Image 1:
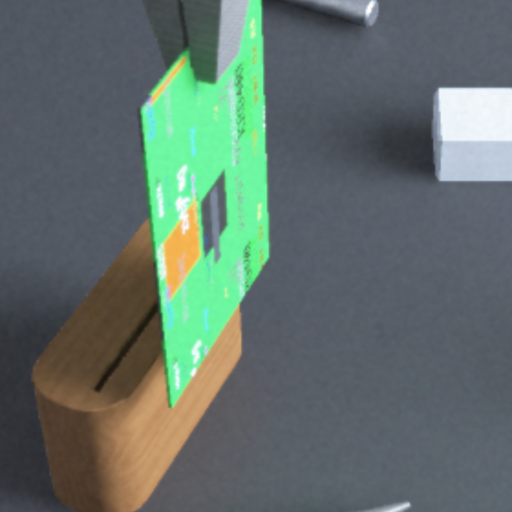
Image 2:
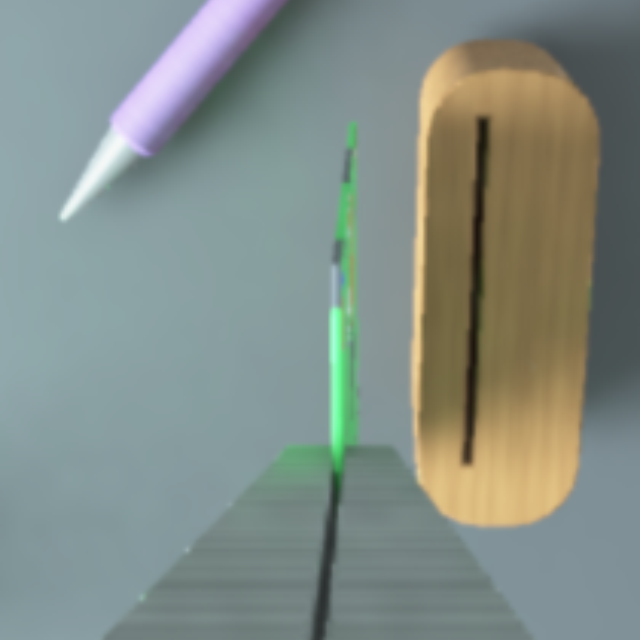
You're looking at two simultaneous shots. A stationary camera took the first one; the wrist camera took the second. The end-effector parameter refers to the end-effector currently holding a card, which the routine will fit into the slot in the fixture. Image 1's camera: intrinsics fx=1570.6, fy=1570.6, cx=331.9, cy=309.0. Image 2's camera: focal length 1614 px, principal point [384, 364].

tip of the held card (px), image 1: [220, 329]
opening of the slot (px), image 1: [152, 312]
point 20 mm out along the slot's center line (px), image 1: [145, 252]
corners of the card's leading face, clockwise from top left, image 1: [263, 260], [266, 261], [174, 404], [171, 403]
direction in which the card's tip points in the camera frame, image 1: [-0.01, 0.70, 0.71]
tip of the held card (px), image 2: [354, 299]
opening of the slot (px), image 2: [475, 296]
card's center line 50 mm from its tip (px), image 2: [346, 408]
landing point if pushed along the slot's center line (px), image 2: [354, 297]
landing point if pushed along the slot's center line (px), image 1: [221, 333]
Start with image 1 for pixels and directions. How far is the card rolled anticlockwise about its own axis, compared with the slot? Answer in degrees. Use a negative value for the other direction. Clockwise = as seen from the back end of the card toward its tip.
1
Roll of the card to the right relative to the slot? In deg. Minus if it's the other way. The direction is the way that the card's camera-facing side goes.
1
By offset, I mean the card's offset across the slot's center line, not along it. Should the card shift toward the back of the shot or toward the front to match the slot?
Toward the back
